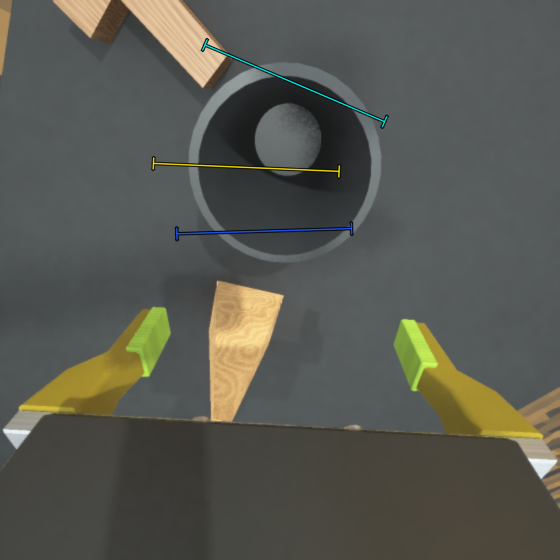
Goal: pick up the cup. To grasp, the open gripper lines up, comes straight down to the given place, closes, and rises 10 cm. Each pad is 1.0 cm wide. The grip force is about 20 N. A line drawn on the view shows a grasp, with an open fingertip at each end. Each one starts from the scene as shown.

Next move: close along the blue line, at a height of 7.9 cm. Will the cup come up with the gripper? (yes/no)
no

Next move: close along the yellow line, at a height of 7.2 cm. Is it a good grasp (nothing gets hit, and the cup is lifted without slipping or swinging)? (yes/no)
no
